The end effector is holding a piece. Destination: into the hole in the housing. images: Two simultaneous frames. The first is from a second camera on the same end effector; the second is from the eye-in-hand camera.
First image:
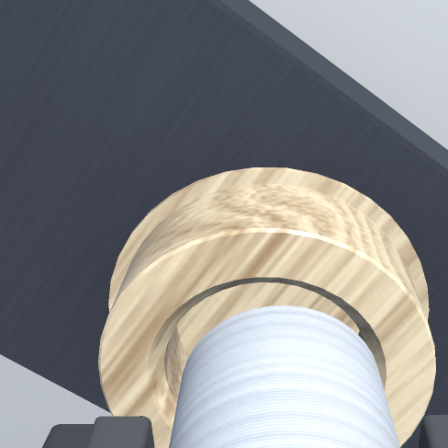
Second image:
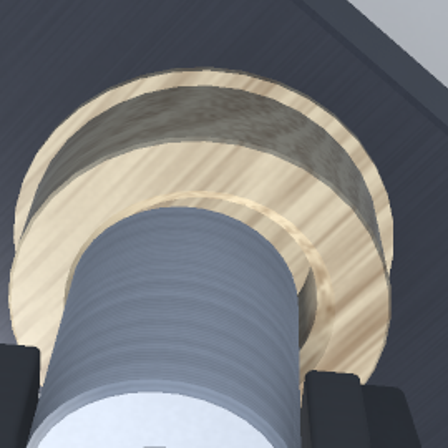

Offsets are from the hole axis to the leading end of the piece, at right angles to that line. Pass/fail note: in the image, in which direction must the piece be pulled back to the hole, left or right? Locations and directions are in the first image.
Left
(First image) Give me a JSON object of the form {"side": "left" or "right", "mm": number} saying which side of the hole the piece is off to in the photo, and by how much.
{"side": "right", "mm": 2}
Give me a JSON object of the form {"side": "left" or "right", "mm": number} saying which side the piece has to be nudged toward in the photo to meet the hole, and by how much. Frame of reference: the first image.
{"side": "left", "mm": 2}
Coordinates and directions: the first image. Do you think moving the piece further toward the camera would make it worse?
No
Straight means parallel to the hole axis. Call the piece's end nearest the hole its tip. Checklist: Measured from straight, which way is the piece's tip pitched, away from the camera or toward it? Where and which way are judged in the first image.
The tip is pitched 2.6° away from the camera.
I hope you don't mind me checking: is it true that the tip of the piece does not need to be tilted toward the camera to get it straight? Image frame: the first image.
No
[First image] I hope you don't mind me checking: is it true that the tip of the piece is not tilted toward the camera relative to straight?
Yes
